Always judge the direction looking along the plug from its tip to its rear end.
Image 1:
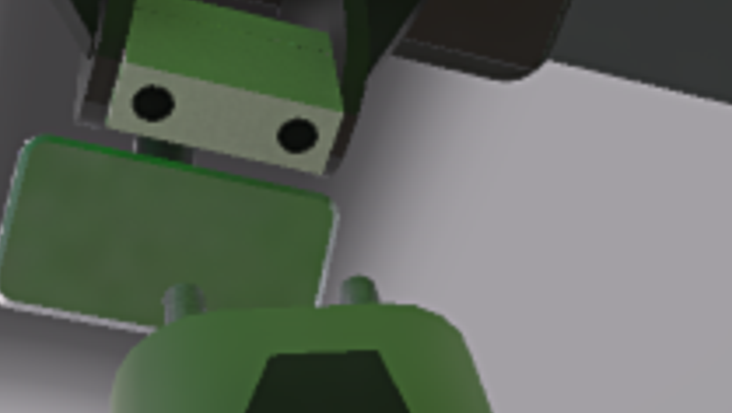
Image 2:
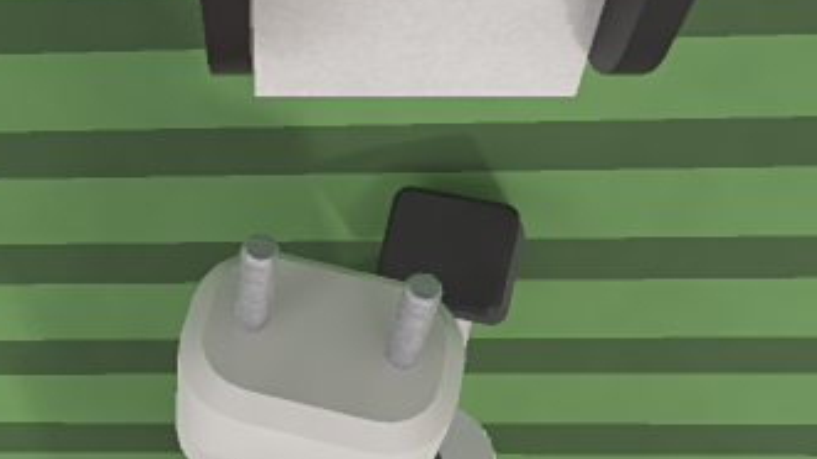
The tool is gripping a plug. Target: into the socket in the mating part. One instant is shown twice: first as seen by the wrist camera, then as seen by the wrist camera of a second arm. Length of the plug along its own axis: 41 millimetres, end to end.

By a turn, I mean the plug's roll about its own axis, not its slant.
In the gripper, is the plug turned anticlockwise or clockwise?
anticlockwise

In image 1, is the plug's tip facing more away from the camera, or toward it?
away
